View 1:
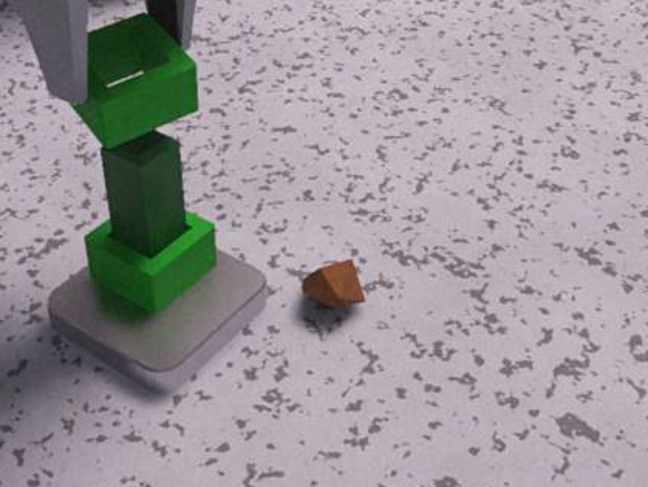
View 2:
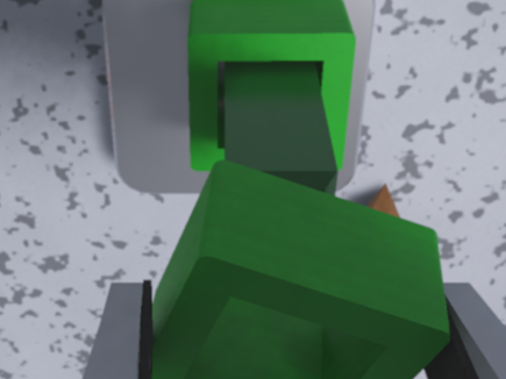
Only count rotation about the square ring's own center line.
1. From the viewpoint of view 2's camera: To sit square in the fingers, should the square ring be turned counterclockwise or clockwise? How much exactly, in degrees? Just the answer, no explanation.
17 degrees counterclockwise
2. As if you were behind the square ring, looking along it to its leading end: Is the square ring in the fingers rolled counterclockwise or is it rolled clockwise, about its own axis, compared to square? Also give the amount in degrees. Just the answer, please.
17 degrees clockwise
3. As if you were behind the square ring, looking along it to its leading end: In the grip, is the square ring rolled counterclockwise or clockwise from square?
Clockwise
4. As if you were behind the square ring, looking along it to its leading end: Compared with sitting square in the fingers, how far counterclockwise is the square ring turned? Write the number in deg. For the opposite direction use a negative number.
-17
